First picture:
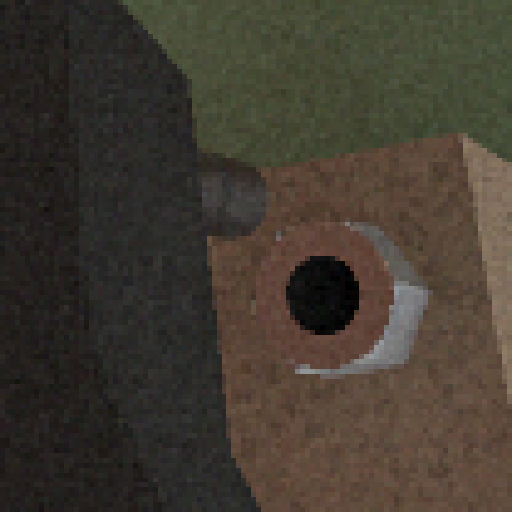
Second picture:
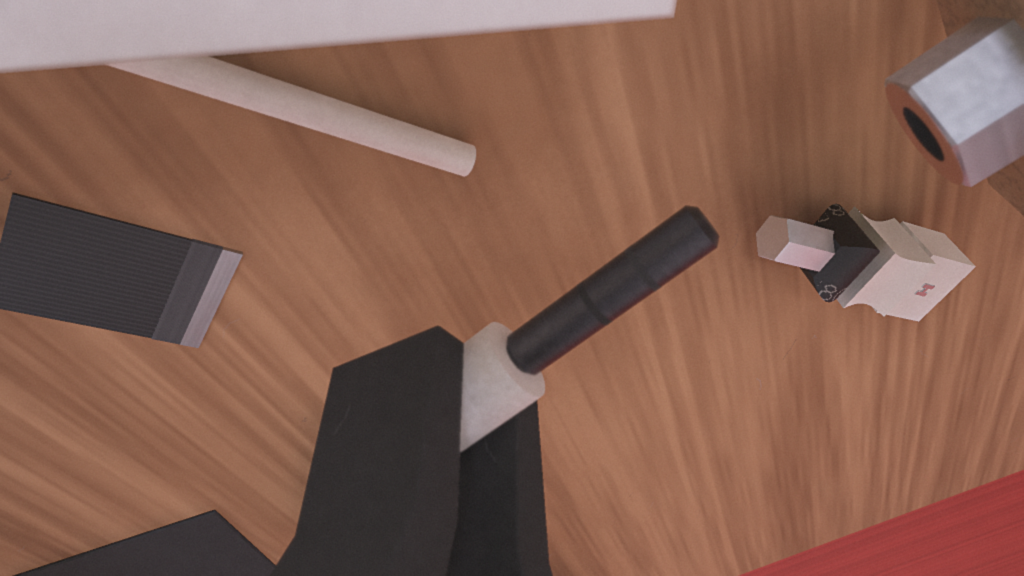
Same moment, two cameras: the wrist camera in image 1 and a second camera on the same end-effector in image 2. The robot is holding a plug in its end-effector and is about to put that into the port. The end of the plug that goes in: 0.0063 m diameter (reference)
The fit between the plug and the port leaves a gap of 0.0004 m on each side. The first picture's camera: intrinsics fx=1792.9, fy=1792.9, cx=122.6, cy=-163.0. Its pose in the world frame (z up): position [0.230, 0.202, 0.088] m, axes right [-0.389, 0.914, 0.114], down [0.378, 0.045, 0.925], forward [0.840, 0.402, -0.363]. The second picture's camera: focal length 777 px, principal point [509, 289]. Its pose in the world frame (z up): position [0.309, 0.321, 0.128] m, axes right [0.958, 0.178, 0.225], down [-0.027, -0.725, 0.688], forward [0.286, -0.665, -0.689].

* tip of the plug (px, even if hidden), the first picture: [236, 200]
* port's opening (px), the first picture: [323, 295]
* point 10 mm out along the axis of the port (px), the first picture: [288, 286]
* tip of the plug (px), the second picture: [708, 221]
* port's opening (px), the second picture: [923, 134]
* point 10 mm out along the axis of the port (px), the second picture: [838, 188]
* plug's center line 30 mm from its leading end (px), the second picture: [517, 358]
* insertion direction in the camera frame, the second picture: [0.79, -0.54, -0.29]
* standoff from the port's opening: 24 mm
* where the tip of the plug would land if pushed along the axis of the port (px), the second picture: [891, 100]
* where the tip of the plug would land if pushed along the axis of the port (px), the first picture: [323, 230]
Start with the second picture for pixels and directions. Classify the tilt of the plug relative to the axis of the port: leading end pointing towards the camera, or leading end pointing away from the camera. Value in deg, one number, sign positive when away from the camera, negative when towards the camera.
-1
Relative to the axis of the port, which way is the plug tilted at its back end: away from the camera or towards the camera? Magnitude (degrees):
away, 1 degree
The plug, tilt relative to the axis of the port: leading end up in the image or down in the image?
up
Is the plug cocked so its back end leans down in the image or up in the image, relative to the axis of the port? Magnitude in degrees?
down, 2 degrees
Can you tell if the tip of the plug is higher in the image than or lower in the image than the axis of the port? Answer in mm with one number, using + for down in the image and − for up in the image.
-5
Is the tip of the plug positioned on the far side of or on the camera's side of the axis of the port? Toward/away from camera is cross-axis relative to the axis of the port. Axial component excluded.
far side
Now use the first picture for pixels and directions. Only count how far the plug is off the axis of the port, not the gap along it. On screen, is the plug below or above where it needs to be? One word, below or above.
above
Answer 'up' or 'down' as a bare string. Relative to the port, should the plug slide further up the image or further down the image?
down
